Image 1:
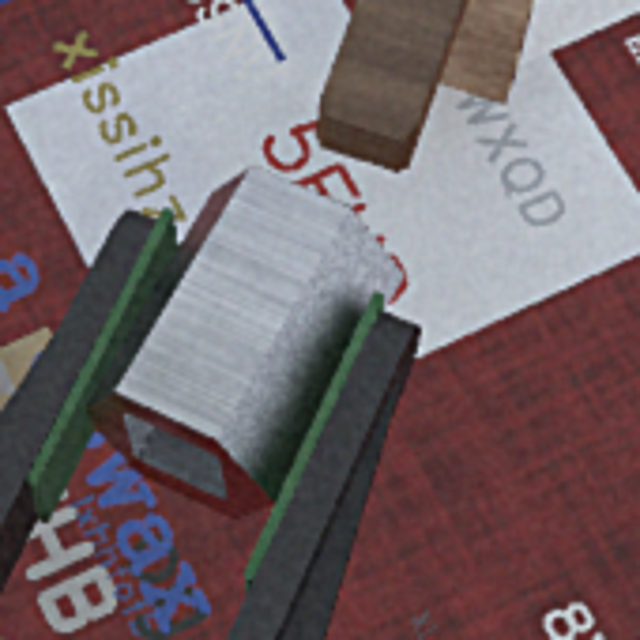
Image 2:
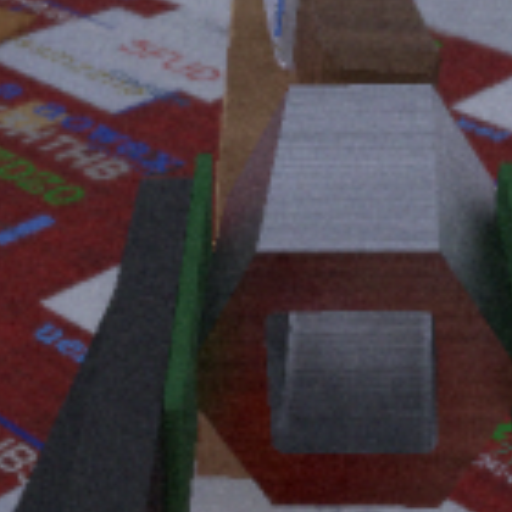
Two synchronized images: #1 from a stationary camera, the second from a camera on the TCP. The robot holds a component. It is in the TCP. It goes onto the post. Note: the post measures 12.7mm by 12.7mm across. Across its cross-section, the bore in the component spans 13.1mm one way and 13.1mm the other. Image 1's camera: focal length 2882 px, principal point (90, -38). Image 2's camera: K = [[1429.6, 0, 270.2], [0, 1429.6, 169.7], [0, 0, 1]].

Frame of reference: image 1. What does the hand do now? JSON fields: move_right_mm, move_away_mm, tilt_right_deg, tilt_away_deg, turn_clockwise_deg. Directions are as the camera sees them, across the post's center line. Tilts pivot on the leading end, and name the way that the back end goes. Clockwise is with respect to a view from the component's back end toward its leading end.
{"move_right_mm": 2.4, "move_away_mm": -4.2, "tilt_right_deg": 9, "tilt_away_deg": 0, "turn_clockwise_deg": 8}
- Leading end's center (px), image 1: (308, 230)
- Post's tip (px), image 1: (360, 144)
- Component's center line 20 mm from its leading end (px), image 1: (232, 360)
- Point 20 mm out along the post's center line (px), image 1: (309, 282)
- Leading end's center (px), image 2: (362, 193)
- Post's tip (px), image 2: (378, 110)
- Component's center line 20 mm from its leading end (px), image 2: (357, 293)
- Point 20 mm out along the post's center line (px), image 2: (408, 198)
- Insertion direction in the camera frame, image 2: [-0.07, -0.45, 0.89]
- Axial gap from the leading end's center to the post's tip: 12 mm
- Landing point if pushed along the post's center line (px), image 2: (348, 143)
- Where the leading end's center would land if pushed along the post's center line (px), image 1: (337, 151)
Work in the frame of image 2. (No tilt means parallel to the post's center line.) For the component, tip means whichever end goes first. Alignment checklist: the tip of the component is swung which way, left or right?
right
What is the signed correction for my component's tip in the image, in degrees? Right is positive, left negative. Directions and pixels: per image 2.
-8°
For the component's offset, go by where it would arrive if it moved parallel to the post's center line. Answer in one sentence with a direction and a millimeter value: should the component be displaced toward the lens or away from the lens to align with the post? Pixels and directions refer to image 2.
It should be displaced 3 mm toward the lens.
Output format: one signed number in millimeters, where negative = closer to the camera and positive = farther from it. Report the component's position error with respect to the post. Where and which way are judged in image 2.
3
